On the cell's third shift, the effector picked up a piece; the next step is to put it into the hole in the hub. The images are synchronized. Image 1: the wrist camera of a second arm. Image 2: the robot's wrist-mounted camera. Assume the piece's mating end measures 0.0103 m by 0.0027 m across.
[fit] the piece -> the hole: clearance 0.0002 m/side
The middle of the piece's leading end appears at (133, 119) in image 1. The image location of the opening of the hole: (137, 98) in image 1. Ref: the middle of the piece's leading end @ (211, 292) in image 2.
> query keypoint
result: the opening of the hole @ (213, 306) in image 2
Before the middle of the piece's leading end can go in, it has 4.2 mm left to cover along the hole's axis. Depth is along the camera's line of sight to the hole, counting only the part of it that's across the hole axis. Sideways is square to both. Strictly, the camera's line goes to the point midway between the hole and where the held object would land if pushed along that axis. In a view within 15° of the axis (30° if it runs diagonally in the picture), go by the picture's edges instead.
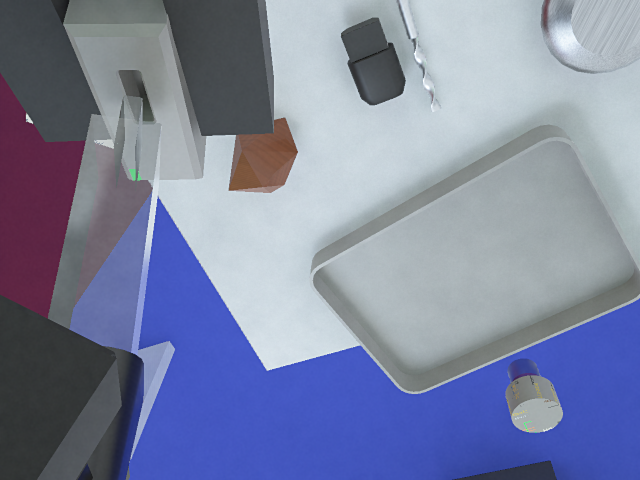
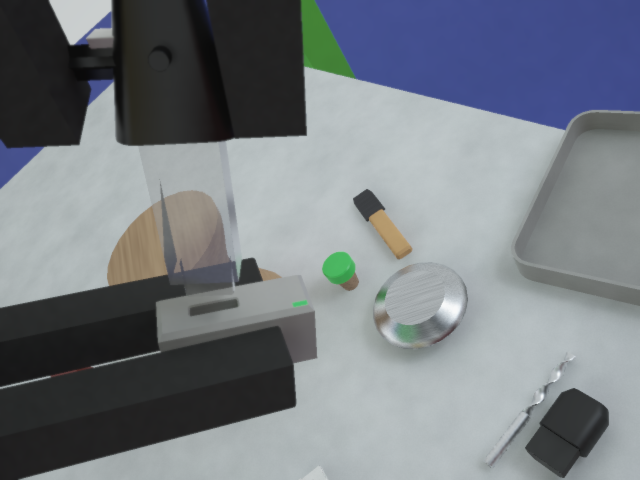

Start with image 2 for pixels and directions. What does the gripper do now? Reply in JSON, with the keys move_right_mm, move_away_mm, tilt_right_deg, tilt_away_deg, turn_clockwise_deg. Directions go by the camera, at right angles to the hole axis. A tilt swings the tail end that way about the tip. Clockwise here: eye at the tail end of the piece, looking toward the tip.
{"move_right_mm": 0.0, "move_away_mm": 0.0, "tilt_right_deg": 0, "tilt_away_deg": 0, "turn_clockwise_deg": -13}

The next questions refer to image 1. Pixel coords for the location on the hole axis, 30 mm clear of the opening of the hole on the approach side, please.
(106, 280)

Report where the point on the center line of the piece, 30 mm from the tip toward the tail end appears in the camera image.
(101, 312)

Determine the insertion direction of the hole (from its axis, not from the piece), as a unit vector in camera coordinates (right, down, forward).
[-0.03, -0.86, 0.51]

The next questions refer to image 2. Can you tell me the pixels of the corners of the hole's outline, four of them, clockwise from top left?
(188, 306), (236, 297), (238, 306), (189, 315)

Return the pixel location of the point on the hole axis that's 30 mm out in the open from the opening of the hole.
(192, 189)

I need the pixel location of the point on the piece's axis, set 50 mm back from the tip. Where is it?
(169, 65)

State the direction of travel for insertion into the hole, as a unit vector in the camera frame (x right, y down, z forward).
[0.04, 0.82, 0.57]

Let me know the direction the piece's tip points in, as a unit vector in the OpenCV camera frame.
[0.04, 0.82, 0.57]

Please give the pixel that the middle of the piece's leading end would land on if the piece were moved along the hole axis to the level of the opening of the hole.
(213, 306)

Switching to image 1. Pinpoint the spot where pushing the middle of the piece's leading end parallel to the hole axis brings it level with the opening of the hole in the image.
(137, 98)
